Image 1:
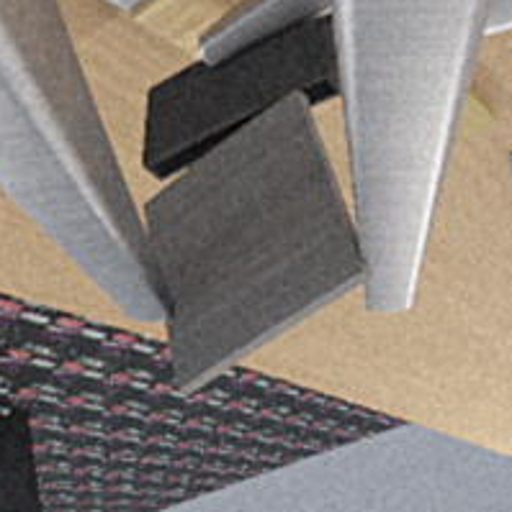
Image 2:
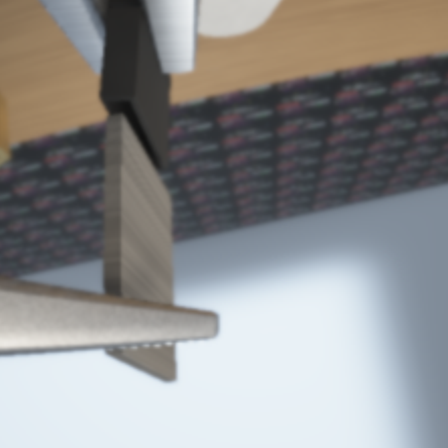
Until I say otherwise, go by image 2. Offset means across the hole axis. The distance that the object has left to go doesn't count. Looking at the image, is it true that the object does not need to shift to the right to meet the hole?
Yes
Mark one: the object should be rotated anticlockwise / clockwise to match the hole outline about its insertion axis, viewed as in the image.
clockwise
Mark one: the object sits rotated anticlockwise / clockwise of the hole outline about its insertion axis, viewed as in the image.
anticlockwise
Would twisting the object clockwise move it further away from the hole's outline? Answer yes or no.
No
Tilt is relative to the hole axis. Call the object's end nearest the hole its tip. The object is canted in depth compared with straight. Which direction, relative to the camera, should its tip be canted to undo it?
Toward the camera
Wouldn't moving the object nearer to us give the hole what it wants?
Yes
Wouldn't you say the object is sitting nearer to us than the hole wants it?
No
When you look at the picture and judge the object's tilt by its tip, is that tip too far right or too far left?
The tip is too far left.
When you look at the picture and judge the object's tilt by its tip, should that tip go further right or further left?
The tip should go further right.
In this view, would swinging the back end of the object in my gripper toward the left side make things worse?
No
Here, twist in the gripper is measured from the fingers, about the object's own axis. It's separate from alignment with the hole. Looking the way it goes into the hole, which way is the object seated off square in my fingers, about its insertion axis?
Counterclockwise
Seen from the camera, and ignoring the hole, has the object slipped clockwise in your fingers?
No
